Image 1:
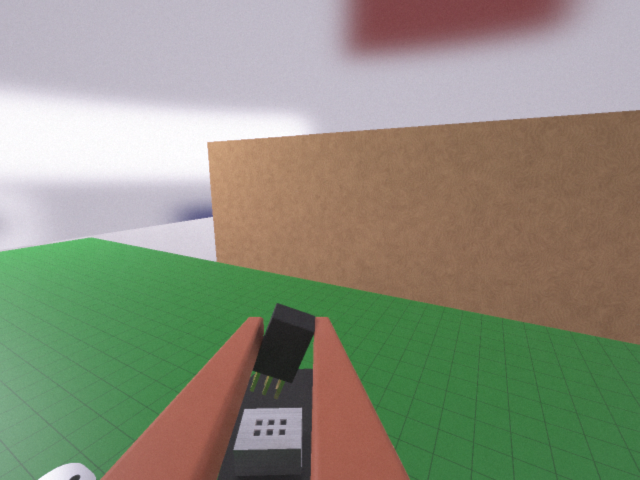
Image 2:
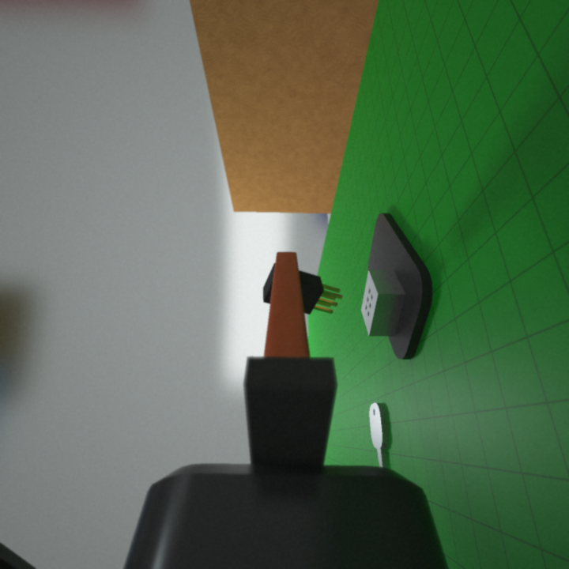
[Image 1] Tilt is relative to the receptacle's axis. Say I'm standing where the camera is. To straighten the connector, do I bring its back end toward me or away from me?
Away
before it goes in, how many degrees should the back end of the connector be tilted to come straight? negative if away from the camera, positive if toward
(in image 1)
-9°
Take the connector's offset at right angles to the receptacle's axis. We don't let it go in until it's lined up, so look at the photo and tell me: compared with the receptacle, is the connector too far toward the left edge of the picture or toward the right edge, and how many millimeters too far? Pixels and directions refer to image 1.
Toward the left edge, 1.5 mm
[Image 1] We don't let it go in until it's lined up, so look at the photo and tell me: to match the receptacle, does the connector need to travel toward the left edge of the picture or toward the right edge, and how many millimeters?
Toward the right edge, 1.5 mm
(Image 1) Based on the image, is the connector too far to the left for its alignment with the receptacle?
Yes
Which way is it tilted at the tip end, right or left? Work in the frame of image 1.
left
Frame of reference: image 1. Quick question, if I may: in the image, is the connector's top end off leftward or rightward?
It is off 20° rightward.
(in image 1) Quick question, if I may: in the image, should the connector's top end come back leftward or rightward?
It should come back 20° leftward.
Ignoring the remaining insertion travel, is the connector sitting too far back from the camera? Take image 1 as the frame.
Yes.
